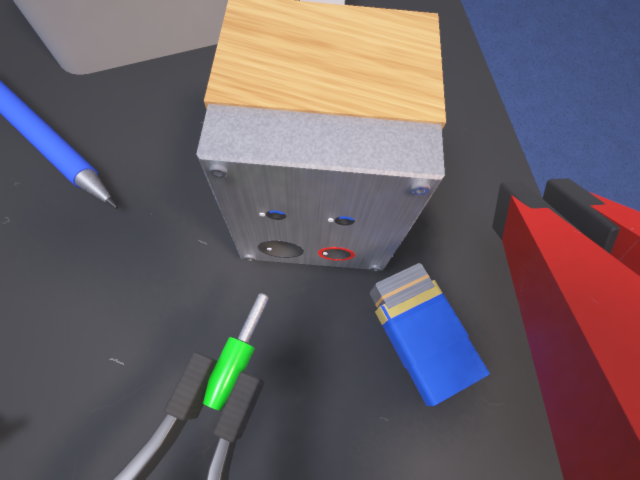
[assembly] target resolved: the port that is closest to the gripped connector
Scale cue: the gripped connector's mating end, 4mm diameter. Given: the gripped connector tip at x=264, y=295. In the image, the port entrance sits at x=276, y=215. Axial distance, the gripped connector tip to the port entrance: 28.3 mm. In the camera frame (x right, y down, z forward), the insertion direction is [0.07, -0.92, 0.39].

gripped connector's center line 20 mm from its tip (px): x=239, y=348
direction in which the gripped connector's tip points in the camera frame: [0.36, -0.85, 0.39]
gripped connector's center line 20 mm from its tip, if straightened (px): x=256, y=352
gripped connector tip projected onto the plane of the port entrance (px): x=273, y=223

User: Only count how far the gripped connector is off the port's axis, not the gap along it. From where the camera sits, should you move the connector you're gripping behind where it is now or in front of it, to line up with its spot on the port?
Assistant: In front

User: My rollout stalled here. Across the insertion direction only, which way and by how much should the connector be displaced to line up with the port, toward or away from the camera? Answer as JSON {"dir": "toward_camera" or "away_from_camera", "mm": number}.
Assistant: {"dir": "toward_camera", "mm": 8}

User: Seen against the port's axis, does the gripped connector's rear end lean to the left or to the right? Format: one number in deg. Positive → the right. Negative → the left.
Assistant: -17

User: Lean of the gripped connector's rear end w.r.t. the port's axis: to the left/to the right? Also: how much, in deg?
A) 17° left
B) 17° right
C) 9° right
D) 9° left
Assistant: A
